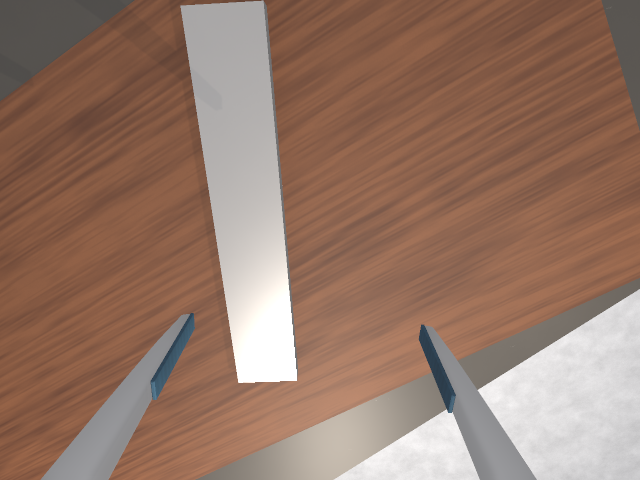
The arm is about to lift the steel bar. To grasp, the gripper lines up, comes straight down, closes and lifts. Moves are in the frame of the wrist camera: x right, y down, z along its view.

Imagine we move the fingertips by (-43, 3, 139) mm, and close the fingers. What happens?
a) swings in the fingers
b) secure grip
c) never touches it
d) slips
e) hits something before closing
a

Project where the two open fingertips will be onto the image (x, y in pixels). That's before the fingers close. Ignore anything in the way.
(196, 283) and (308, 289)

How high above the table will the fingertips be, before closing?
6 mm

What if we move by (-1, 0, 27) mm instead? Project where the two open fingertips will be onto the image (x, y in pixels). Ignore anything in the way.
(213, 307) and (401, 316)

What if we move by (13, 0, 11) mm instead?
(238, 314) and (446, 324)

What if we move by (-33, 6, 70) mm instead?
(175, 304) and (323, 311)

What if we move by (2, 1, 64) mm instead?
(237, 297) and (391, 304)

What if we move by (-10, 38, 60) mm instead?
(212, 370) and (368, 378)

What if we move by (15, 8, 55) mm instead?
(262, 314) and (422, 322)

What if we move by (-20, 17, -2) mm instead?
(133, 371) and (362, 382)

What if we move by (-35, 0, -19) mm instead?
(54, 333) and (317, 346)
